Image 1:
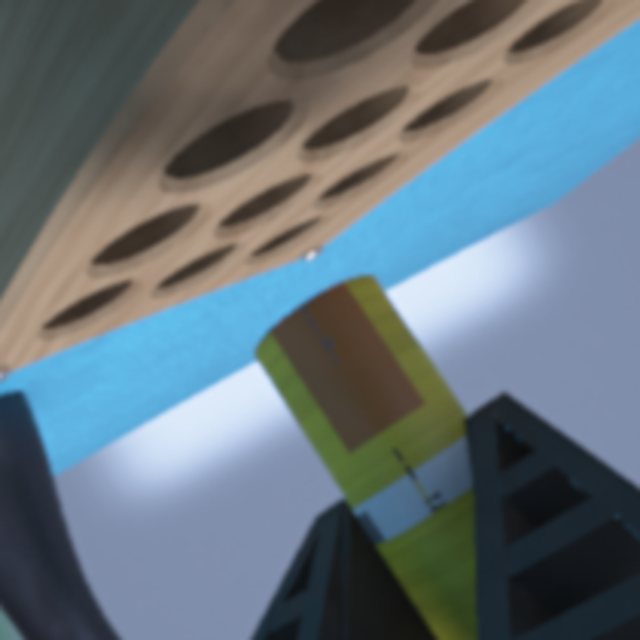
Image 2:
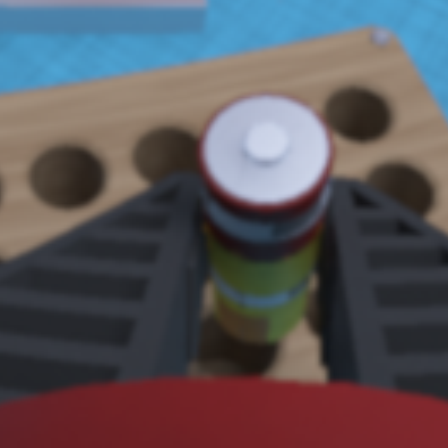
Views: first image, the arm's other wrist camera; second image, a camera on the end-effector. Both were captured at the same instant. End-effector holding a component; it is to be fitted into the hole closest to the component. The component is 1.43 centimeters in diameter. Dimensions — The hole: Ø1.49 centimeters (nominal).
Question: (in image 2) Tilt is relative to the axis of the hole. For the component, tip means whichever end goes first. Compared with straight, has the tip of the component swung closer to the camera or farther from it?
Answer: farther
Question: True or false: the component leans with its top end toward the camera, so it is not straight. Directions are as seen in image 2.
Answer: True
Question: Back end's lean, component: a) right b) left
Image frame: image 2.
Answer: b
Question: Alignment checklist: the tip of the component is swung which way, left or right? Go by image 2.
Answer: right
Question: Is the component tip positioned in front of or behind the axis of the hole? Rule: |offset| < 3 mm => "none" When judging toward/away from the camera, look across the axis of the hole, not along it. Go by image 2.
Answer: none
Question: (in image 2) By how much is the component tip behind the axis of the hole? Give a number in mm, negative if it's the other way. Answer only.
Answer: 0
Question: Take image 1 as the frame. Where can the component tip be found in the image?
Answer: [313, 314]
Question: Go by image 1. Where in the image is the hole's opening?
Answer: [234, 148]
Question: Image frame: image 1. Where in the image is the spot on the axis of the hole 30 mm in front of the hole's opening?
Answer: [378, 409]
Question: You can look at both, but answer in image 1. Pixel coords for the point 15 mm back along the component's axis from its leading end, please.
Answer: [397, 441]
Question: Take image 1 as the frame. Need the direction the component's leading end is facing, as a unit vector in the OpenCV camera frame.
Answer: [-0.55, -0.83, 0.10]
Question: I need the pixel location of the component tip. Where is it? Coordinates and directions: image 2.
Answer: [260, 300]
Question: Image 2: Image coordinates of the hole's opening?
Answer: [237, 342]
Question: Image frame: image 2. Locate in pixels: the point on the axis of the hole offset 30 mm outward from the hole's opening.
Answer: [262, 270]
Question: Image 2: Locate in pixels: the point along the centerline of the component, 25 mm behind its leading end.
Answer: [263, 239]
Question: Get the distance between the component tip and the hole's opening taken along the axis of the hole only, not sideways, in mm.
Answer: 19
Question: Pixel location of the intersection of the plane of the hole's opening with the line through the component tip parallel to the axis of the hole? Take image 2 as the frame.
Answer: [244, 342]
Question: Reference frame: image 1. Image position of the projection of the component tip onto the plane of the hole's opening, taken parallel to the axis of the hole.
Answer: [225, 155]
